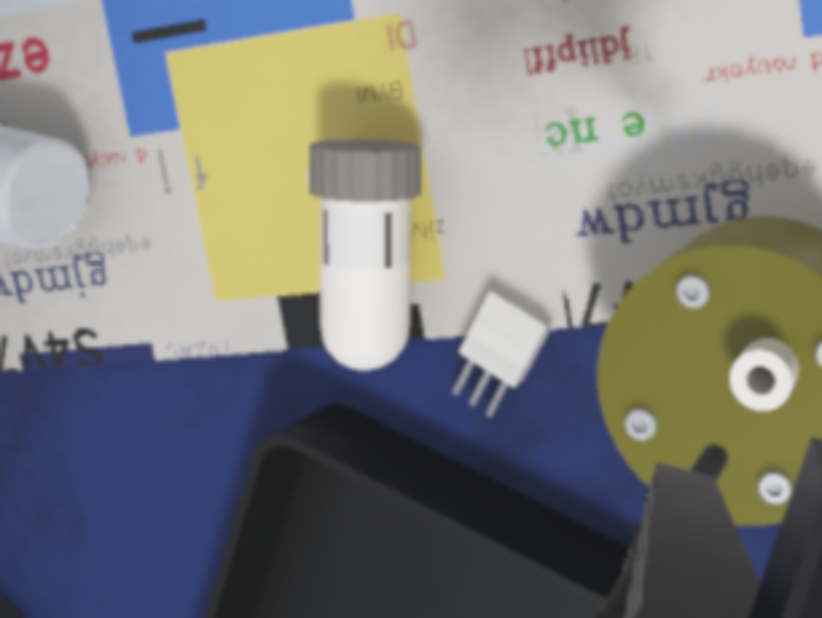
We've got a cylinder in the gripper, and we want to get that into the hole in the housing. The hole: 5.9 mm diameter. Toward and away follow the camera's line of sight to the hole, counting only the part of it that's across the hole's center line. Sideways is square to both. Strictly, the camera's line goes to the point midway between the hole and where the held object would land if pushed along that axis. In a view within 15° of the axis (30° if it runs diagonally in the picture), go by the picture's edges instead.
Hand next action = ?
It's lined up and straight, so slide it straight in.
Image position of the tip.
(714, 457)
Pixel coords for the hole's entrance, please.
(760, 380)
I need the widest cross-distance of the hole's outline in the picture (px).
31 px
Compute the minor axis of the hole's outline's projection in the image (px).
29 px
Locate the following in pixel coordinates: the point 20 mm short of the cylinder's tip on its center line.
(683, 508)
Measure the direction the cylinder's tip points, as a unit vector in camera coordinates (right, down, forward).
[0.26, -0.17, 0.95]
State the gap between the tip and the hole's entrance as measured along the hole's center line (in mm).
40 mm
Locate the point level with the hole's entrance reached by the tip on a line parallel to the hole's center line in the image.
(761, 380)
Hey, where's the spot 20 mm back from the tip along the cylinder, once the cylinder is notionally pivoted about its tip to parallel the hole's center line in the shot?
(683, 508)
